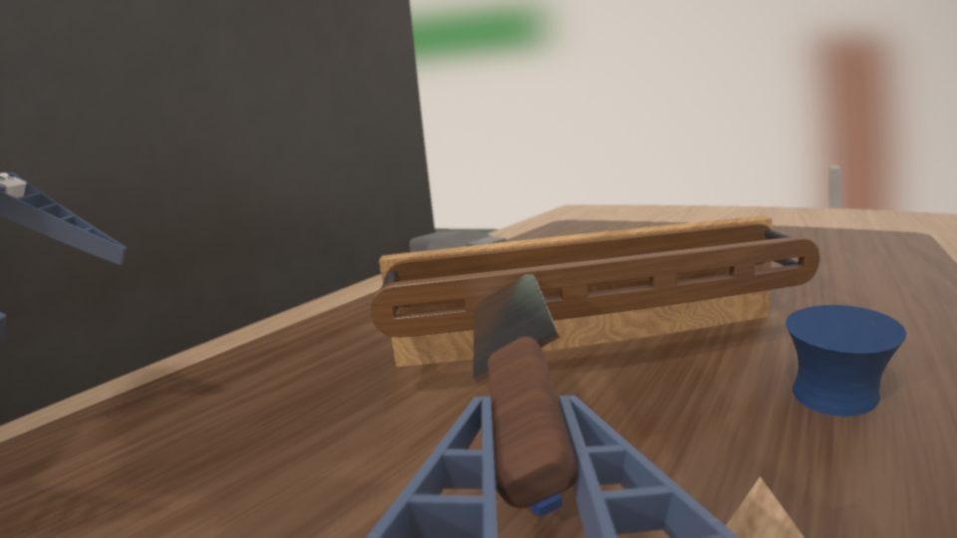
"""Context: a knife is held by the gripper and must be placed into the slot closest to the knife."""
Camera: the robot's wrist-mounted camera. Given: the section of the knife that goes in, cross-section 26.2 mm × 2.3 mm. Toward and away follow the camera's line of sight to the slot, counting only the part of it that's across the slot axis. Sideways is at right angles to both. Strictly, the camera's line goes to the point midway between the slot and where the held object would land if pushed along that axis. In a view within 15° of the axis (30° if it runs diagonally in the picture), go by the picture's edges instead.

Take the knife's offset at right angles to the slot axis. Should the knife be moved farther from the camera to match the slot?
Yes
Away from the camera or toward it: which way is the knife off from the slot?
toward
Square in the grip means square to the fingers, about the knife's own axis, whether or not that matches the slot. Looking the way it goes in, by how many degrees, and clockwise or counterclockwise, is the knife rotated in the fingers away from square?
It's rotated 32° counterclockwise away from square.
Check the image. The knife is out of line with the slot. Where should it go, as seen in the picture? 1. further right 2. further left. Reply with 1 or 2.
1
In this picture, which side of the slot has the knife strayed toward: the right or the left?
It has strayed toward the left.
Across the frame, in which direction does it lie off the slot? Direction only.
left
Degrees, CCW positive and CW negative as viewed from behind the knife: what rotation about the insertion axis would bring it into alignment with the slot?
-26°
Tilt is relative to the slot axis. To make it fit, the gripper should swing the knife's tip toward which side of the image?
Left
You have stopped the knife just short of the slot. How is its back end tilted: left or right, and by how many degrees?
Left, 2°
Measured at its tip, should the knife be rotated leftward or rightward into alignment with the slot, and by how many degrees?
Leftward, 2°
